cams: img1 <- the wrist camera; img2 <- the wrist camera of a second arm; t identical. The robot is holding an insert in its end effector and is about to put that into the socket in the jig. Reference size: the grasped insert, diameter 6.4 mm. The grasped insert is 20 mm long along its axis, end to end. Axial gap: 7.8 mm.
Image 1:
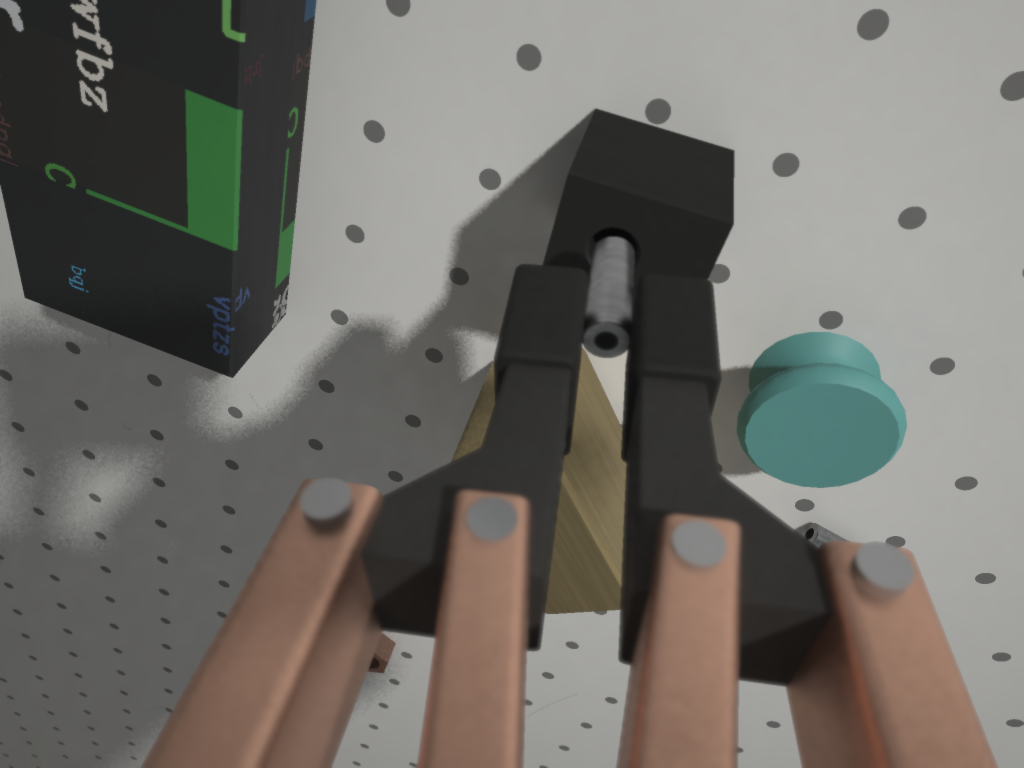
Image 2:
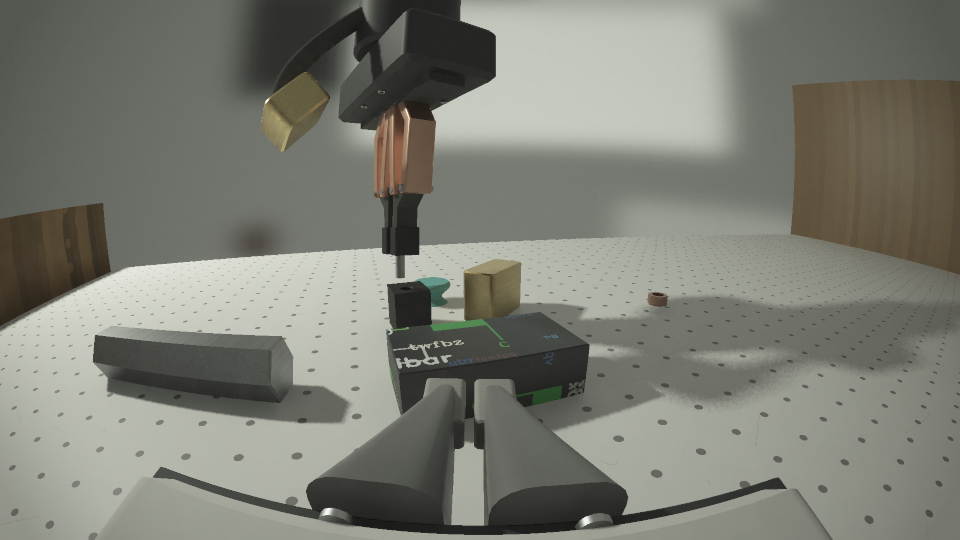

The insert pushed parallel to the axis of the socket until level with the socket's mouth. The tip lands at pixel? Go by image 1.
(619,230)
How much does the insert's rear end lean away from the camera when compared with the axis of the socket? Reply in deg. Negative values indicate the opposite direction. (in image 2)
6
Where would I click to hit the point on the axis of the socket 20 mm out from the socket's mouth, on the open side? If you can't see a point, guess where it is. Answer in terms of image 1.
(594,321)
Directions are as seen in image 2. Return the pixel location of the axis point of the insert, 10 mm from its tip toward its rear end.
(400,262)
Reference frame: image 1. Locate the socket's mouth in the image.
(612,251)
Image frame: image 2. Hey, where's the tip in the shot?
(400,277)
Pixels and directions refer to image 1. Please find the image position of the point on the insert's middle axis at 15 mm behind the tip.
(608,317)
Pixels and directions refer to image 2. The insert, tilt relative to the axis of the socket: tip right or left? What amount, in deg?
Left, 2°
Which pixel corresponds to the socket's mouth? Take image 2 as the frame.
(406,288)
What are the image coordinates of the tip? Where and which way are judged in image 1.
(613,255)
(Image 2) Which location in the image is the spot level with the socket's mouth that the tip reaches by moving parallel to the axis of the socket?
(400,289)
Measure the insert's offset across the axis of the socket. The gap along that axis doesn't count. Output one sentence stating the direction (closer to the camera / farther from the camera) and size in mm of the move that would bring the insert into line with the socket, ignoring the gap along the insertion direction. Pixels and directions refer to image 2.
Move it 0.9 mm farther from the camera.
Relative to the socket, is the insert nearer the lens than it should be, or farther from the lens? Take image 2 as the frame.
Nearer
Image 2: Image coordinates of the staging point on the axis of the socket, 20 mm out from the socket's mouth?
(405,259)
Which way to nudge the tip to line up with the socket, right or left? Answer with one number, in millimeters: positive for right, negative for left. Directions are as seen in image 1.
-0.2
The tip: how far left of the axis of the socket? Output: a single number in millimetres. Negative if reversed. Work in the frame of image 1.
-0.2
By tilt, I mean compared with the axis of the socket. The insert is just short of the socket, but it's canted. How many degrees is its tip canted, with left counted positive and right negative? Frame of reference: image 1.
+6°
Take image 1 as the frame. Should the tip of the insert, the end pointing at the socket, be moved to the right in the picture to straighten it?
Yes
